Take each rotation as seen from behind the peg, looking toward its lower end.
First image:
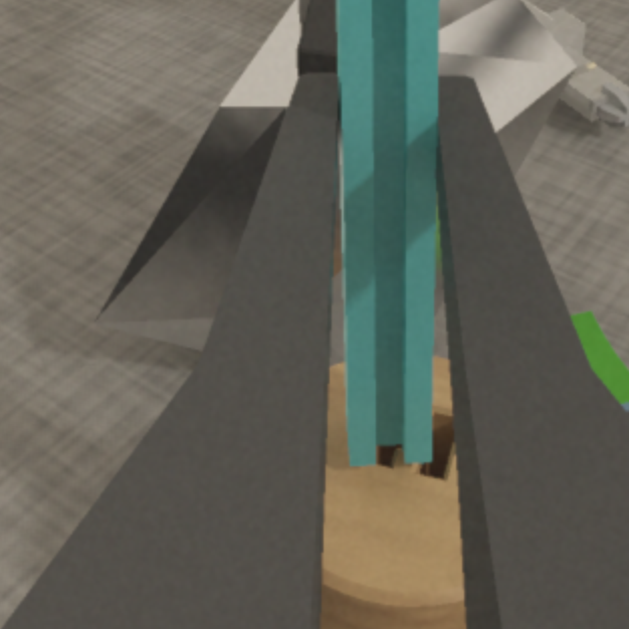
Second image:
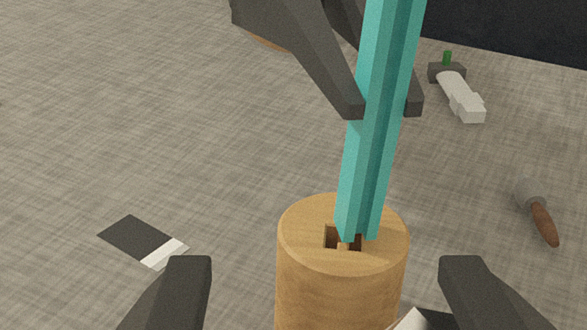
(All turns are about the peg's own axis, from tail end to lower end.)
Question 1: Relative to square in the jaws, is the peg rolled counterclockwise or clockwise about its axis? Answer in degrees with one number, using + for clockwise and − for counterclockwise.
-4
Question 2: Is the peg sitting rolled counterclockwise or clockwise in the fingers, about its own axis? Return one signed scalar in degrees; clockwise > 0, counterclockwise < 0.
-4
